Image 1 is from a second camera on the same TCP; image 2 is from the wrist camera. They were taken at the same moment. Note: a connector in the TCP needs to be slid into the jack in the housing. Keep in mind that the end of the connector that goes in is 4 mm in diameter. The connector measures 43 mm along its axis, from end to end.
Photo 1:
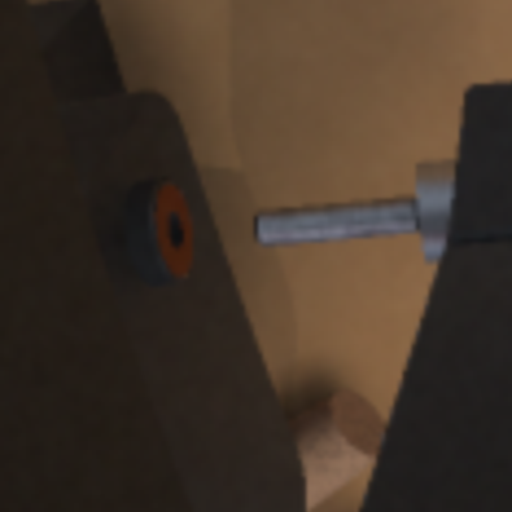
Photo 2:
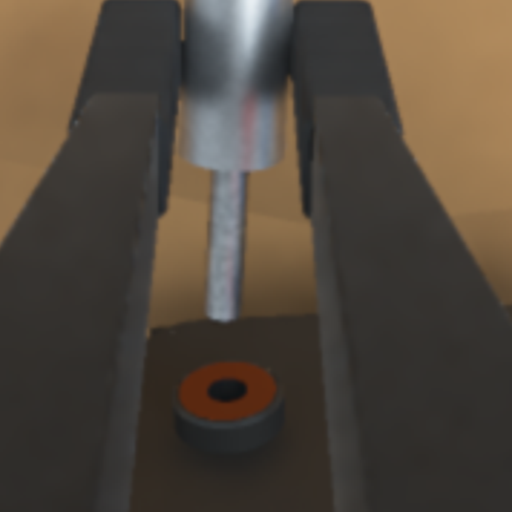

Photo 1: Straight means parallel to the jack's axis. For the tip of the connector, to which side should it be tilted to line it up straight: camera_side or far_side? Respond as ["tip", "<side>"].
["tip", "far_side"]
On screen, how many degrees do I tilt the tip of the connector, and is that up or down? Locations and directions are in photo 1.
3°, down
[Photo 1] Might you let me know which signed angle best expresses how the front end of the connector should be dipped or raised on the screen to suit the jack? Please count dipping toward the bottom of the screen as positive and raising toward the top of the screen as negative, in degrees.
+3°
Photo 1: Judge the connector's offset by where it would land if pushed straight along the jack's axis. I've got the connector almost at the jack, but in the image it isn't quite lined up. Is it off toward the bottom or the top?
bottom
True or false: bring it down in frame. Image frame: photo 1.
False
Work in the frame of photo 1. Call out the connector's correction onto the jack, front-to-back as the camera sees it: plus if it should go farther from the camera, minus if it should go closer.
+1.6 mm
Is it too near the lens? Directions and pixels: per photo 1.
Yes
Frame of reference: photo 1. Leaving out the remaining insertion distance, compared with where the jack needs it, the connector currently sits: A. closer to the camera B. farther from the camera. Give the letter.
A
